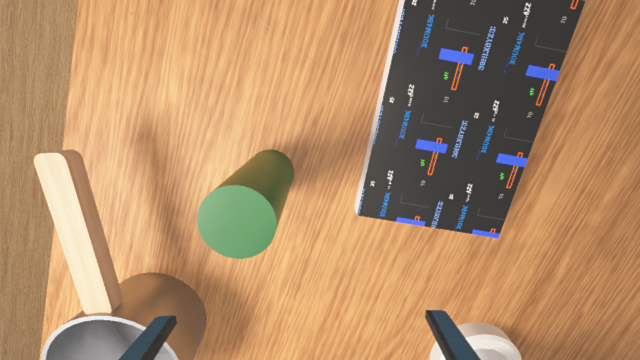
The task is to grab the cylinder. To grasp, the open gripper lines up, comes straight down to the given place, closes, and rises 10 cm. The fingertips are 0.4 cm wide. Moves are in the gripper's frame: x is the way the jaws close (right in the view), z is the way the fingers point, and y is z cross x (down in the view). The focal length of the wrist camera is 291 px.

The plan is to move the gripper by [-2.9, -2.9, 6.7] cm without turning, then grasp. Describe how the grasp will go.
It's held firmly, and lifts cleanly.

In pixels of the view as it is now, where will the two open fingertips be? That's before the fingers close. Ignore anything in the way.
[174, 203] and [345, 199]

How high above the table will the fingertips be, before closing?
8.6 cm

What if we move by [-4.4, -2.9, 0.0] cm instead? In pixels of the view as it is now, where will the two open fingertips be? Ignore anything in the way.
[58, 260] and [321, 255]

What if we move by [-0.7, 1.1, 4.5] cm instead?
[203, 279] and [384, 275]
